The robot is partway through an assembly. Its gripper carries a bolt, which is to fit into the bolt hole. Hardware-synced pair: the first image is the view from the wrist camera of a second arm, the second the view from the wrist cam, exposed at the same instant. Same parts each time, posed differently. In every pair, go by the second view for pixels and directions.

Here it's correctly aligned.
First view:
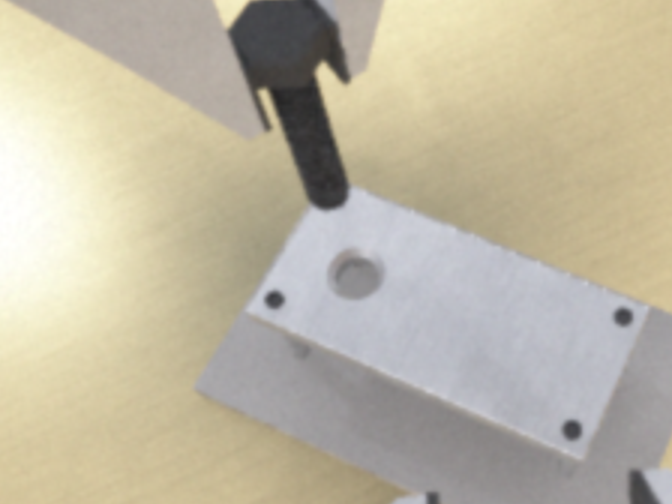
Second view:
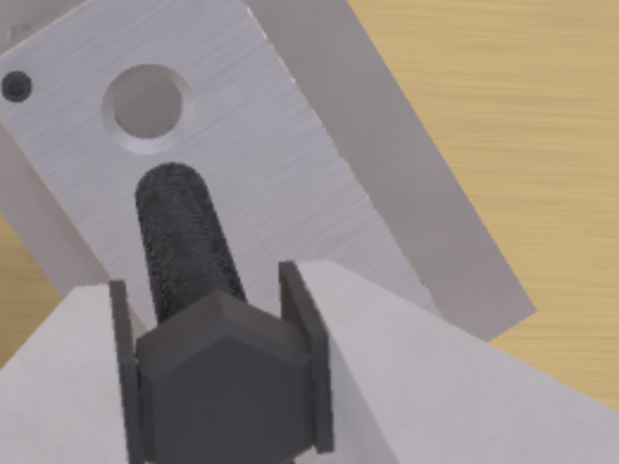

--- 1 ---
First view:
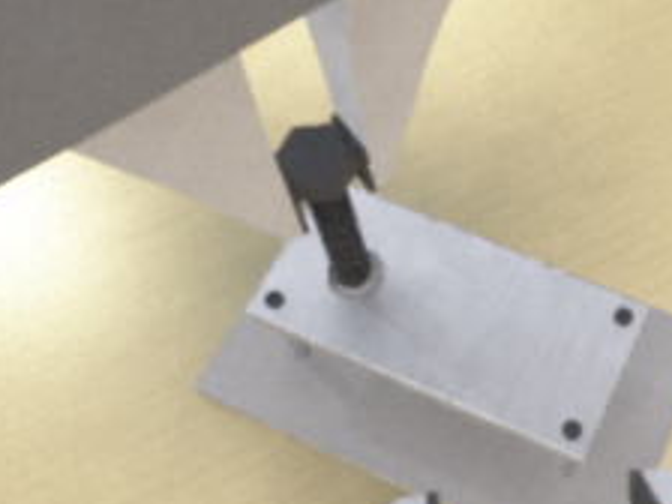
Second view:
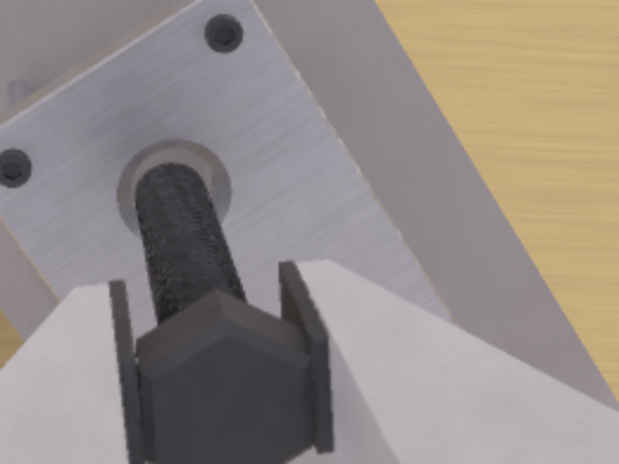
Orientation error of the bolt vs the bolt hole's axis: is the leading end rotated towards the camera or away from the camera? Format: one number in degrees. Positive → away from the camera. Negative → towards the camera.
0
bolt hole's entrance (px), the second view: (174, 194)
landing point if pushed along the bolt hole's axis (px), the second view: (170, 193)

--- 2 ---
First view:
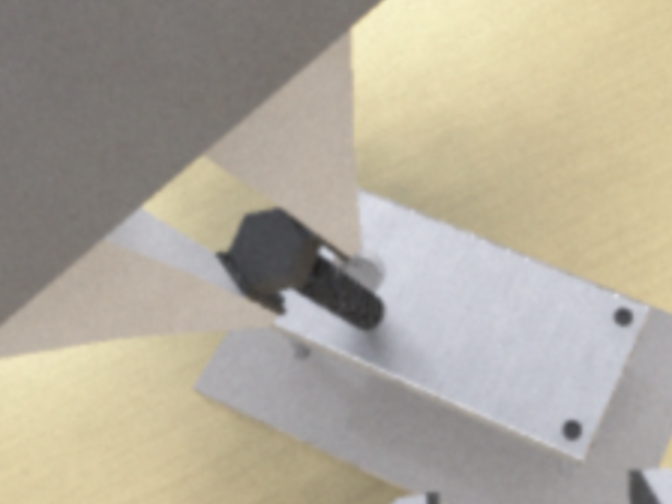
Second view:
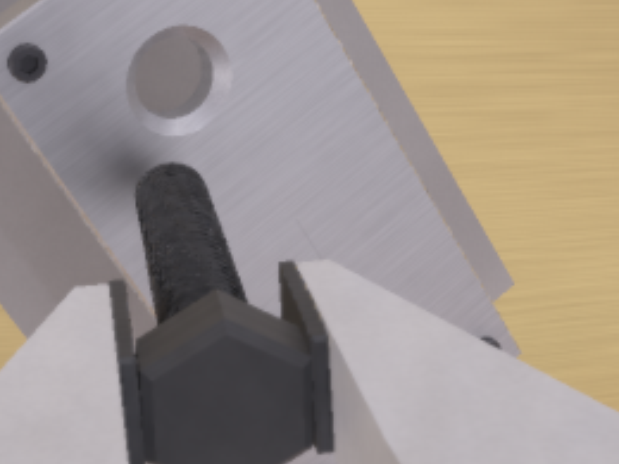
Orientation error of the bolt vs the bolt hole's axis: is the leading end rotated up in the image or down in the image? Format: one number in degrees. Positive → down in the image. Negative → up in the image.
-2
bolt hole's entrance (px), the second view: (179, 81)
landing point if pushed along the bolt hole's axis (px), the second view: (156, 183)

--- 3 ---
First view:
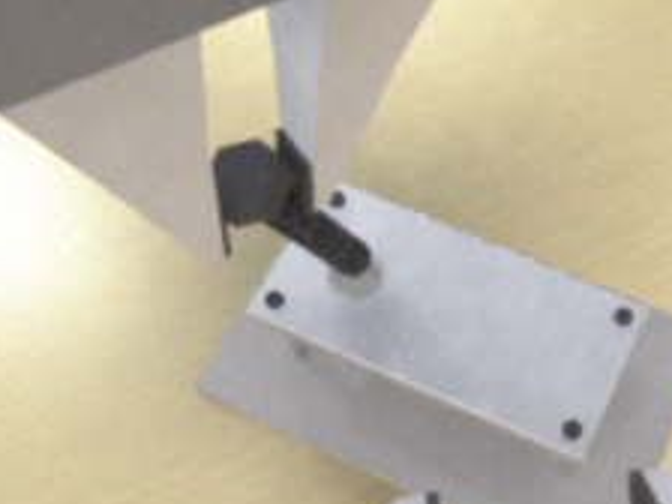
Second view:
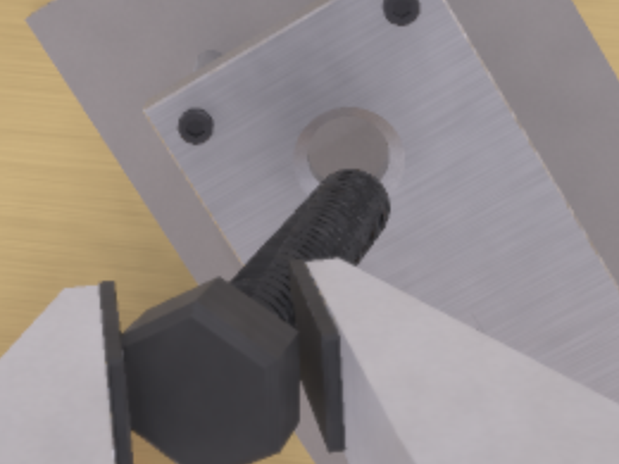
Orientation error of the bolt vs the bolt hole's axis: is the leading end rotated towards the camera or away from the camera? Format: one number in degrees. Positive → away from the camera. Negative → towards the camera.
4
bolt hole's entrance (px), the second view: (348, 160)
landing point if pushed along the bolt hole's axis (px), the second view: (350, 175)
